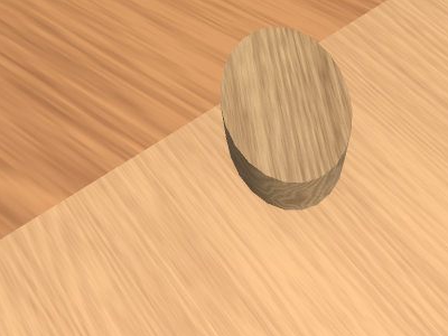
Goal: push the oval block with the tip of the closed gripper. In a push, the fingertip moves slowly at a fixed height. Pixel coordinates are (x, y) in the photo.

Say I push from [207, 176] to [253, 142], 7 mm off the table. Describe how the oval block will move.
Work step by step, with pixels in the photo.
In the photo, it goes mostly right.
The center of mass is at [284, 113]. Projected to the push's height, it's at [284, 122].
The push's line passes through the center of mass.
Pushing right, through the center of mass, slides it with almost no turn.
Answer: It slides along with almost no turn.
